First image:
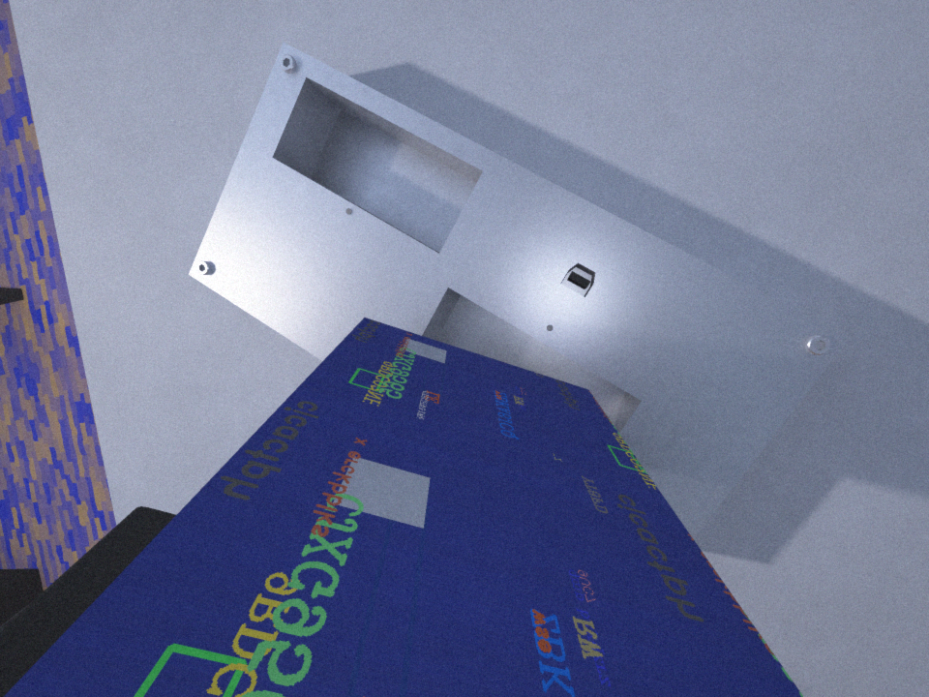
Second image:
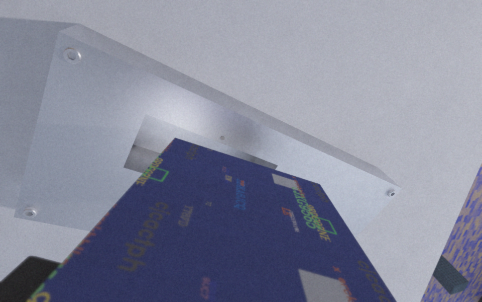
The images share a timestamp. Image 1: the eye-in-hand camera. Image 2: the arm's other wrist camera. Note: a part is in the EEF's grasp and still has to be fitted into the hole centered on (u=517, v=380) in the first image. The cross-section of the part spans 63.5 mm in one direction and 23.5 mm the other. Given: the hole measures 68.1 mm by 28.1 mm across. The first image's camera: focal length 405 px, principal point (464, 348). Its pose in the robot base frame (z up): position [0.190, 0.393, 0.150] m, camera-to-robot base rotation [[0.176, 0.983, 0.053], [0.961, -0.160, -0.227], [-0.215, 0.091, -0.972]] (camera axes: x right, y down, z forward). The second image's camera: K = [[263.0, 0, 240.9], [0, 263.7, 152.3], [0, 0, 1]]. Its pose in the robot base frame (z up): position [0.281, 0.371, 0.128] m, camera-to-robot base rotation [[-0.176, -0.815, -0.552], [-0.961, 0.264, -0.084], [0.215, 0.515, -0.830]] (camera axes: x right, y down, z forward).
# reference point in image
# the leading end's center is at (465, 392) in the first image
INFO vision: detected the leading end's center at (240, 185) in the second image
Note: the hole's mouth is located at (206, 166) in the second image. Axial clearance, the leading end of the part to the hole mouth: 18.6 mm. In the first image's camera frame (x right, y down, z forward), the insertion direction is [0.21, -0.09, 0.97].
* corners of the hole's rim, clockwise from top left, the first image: (448, 287), (641, 401), (589, 476), (407, 361)
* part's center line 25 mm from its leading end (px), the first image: (466, 440)
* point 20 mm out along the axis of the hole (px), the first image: (511, 392)
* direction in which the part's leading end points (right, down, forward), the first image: [0.00, -0.32, 0.95]
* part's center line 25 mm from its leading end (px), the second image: (240, 218)
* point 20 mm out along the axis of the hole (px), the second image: (211, 193)
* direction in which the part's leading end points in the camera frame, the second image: [0.00, -0.32, 0.95]
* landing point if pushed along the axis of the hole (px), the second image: (232, 162)
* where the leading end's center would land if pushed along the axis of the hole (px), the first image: (478, 381)
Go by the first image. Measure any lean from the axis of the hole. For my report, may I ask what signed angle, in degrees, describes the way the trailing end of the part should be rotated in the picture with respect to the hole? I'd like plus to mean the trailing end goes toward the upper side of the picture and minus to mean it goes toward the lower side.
+13°
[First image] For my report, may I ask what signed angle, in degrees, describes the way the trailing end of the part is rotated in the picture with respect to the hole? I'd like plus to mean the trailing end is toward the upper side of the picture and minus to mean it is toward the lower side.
-13°
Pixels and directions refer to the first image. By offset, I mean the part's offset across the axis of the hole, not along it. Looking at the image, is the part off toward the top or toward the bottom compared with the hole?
It's off toward the bottom of the image.
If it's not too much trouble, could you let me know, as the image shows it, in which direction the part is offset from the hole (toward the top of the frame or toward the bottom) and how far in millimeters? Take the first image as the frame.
Toward the bottom of the frame, 0.7 mm
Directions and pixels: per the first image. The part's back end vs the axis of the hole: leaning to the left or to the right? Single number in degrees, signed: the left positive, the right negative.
-12
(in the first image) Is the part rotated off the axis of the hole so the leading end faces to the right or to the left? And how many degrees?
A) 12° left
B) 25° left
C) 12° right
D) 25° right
A
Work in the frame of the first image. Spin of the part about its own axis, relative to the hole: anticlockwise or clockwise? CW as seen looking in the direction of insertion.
anticlockwise
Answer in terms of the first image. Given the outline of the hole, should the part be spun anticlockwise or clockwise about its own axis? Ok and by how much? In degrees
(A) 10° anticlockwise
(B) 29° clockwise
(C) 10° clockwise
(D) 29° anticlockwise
C
